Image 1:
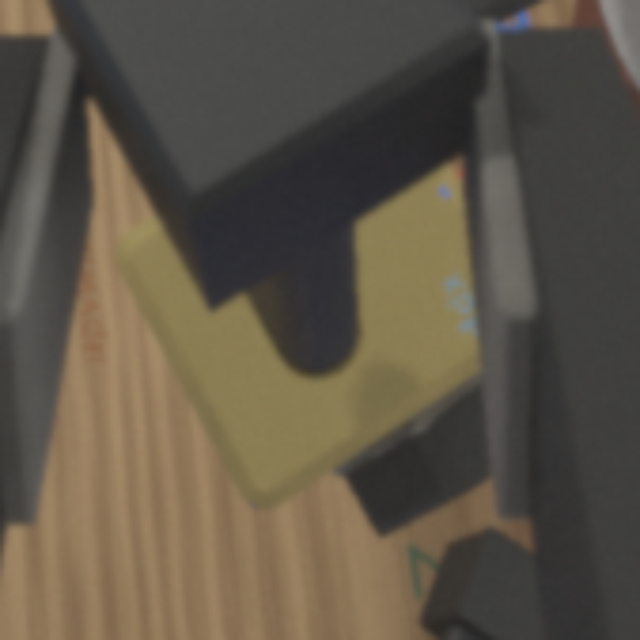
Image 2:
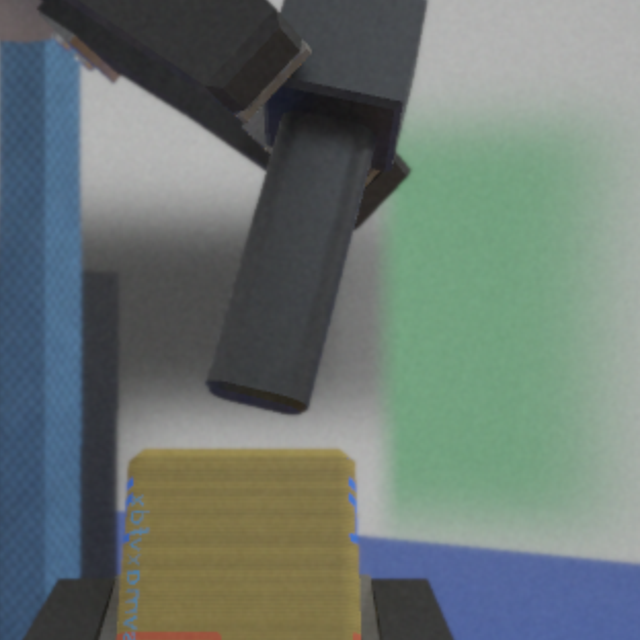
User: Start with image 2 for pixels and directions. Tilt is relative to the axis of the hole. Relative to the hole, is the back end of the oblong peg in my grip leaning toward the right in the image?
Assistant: Yes

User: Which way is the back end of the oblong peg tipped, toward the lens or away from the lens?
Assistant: Toward the lens

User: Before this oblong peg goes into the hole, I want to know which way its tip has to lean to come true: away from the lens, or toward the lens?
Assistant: Toward the lens
